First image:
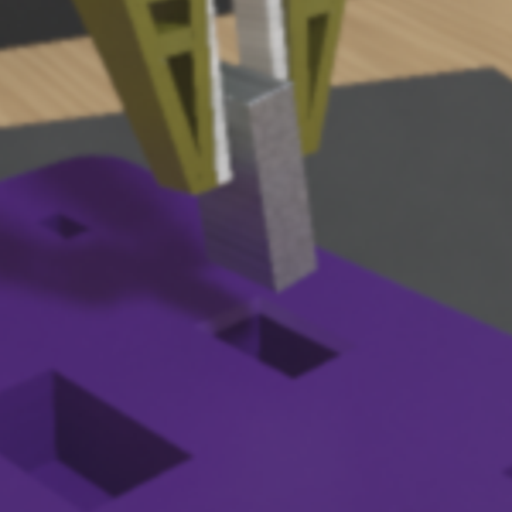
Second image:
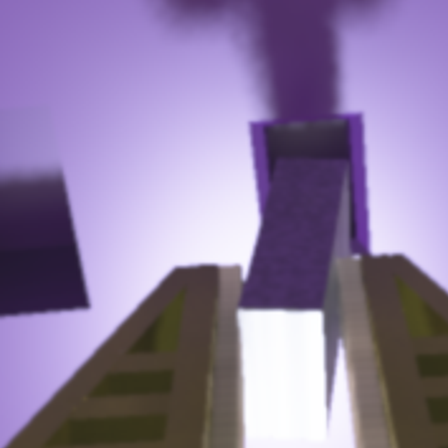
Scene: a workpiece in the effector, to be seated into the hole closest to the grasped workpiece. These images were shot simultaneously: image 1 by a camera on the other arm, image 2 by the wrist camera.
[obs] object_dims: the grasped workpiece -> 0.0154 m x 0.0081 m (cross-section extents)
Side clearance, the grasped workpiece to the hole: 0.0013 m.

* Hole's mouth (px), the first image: [275, 335]
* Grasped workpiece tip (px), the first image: [261, 264]
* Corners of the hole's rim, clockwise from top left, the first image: [209, 326], [259, 303], [343, 345], [293, 371]
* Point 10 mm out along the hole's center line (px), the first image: [277, 276]
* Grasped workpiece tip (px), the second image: [314, 216]
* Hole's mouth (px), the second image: [312, 190]
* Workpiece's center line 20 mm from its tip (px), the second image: [295, 315]
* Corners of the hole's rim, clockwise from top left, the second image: [263, 132], [350, 124], [358, 245], [276, 252]
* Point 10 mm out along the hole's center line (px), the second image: [316, 235]
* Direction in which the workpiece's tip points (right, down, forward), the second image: [0.09, -0.48, 0.87]
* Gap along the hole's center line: 10.8 mm
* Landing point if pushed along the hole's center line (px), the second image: [310, 168]
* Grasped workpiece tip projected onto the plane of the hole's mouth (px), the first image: [260, 328]
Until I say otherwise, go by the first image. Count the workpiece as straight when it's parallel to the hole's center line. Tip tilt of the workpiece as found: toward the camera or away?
As found, the tip is tilted 4° away from the camera.
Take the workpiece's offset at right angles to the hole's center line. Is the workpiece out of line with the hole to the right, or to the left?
left
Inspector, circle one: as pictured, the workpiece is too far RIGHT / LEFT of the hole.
Left
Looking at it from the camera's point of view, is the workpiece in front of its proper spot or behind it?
behind
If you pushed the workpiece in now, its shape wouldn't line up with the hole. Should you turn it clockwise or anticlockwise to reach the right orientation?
Turn it anticlockwise.
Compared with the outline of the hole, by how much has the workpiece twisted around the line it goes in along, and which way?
Clockwise, 2°.
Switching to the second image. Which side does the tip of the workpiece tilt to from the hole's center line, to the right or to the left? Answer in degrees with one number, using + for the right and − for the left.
9
